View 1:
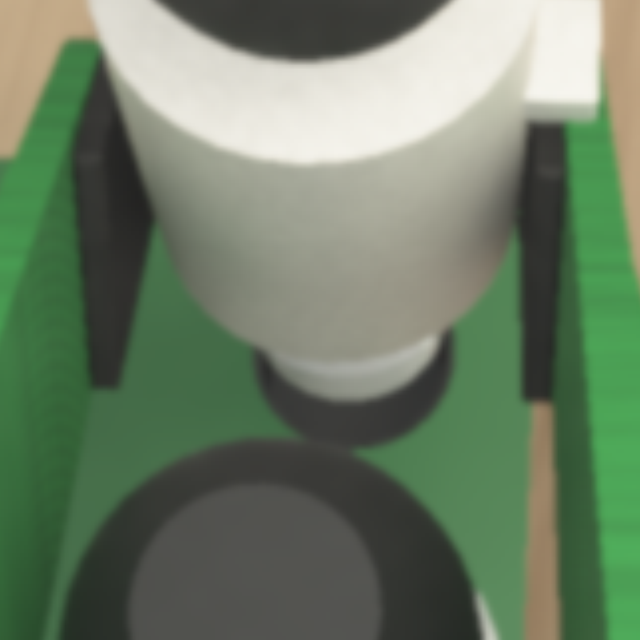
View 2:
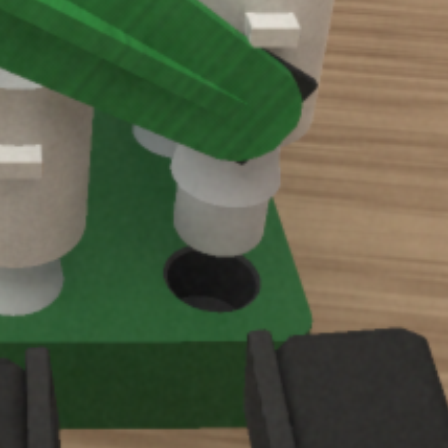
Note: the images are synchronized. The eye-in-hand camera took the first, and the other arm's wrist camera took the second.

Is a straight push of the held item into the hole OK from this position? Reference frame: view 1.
Yes. It's lined up and straight, so slide it straight in.
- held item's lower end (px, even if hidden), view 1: (349,308)
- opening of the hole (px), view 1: (353,349)
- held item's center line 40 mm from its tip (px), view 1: (325,66)
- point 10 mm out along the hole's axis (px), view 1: (349,306)
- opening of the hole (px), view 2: (211,277)
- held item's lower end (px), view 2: (217,227)
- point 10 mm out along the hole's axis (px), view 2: (218,227)
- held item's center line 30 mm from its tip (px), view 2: (241,60)
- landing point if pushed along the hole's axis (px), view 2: (211,277)
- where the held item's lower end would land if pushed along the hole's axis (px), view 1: (353,351)
